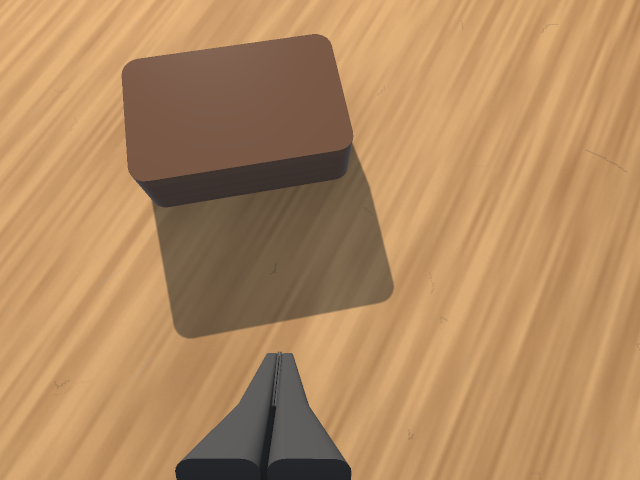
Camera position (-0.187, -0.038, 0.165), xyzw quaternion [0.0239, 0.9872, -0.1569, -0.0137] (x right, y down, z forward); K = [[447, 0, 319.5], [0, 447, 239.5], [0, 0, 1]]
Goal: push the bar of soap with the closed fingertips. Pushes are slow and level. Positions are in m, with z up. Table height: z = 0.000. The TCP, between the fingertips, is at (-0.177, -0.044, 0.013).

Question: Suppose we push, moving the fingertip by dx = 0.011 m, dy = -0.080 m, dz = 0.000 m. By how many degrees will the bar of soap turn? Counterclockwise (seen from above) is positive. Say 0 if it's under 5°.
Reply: 0

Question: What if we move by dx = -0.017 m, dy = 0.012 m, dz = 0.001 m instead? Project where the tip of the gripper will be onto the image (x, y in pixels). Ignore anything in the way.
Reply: (336, 405)

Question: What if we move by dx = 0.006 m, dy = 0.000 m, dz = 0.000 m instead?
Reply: (261, 371)

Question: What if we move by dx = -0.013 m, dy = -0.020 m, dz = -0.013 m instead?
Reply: (317, 311)
